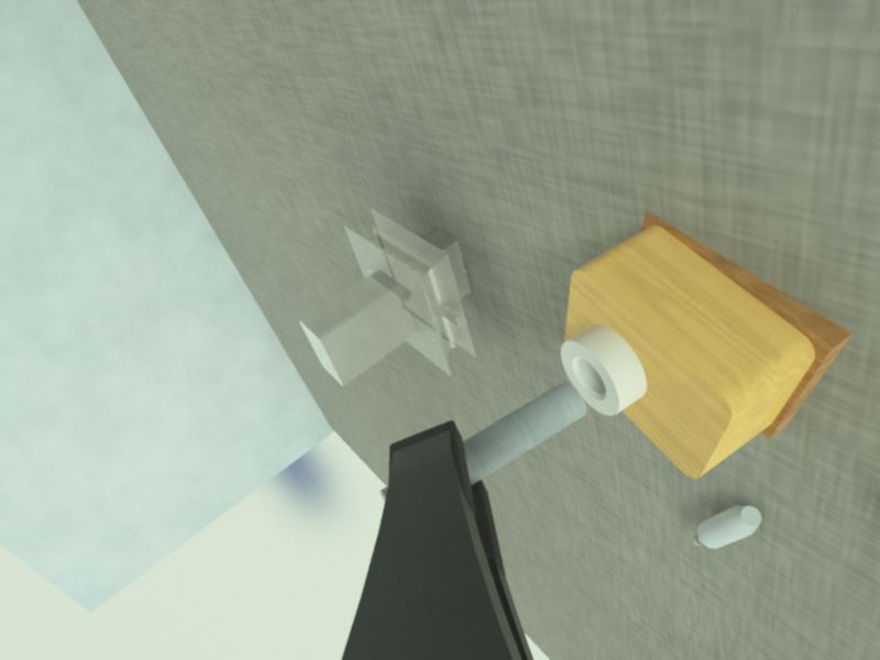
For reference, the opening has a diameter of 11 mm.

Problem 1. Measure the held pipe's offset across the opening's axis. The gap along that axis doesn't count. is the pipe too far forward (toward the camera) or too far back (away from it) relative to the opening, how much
too far forward, 3.0 mm
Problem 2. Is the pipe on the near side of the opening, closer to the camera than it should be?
Yes
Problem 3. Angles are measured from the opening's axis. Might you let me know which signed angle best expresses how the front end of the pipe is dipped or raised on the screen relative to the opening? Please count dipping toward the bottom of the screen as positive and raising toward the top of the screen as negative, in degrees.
+2°
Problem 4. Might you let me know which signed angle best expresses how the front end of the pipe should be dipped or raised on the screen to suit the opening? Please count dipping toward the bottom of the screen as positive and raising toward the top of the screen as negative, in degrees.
-2°
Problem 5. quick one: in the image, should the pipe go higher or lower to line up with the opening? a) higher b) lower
a
